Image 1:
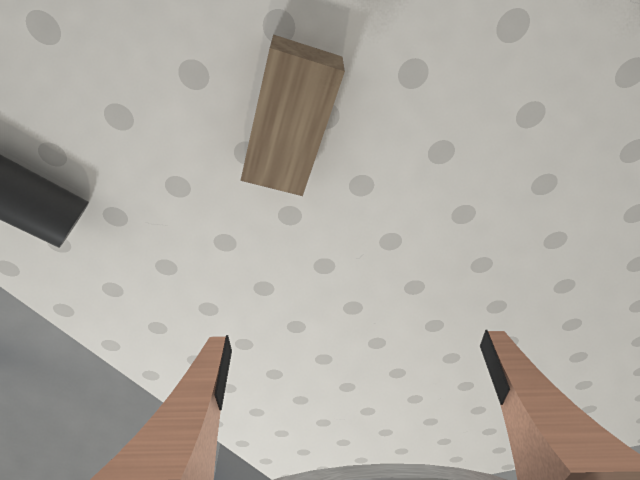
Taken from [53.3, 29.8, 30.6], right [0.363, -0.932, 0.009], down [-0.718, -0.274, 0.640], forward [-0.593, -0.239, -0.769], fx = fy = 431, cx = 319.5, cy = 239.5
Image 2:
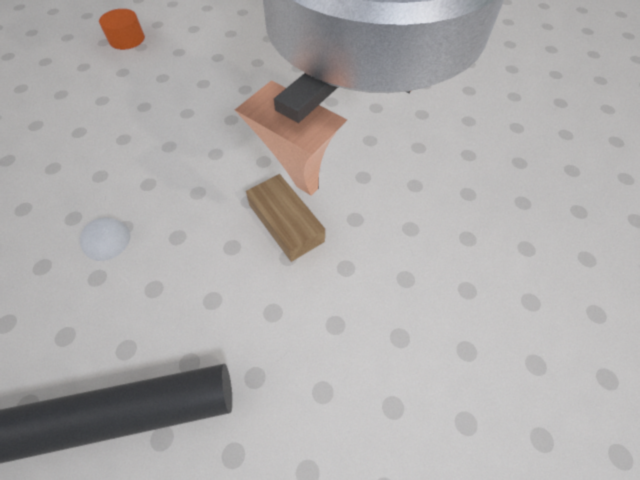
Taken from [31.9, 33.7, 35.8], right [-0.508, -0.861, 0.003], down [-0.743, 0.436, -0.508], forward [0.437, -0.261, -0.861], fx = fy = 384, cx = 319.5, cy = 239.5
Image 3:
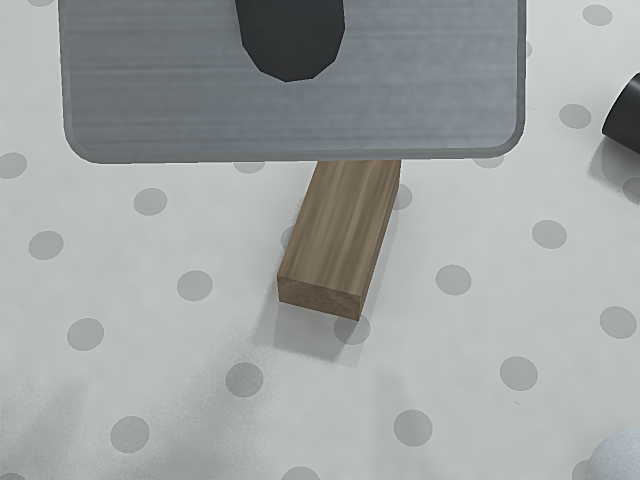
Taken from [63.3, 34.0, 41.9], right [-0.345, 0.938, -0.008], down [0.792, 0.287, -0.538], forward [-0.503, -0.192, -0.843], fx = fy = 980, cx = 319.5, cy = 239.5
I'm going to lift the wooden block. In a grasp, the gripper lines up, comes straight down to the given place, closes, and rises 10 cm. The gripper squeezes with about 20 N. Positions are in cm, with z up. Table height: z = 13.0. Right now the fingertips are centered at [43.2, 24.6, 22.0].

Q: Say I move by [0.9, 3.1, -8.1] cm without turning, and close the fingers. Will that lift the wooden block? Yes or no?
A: Yes

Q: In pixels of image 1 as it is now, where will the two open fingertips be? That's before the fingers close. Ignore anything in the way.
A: [194, 162] and [380, 158]
